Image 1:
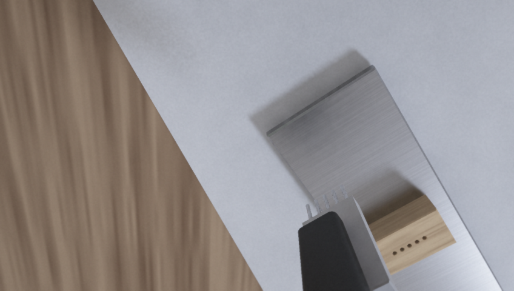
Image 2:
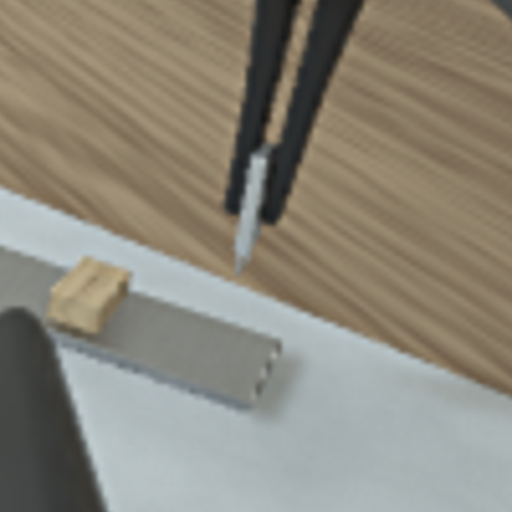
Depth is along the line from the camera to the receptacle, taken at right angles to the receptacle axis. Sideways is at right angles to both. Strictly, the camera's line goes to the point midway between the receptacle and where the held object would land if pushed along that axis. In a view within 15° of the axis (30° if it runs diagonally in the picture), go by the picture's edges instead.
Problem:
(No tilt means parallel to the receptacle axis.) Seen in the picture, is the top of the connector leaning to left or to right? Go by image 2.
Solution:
left

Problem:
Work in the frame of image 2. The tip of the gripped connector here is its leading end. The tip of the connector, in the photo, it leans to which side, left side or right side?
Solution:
right

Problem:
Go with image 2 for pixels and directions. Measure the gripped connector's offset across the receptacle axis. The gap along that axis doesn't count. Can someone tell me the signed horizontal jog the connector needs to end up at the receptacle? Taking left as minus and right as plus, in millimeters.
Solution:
-39 mm

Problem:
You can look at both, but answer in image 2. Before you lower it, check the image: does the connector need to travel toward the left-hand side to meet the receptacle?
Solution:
Yes

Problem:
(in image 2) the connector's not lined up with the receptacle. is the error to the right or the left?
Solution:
to the right
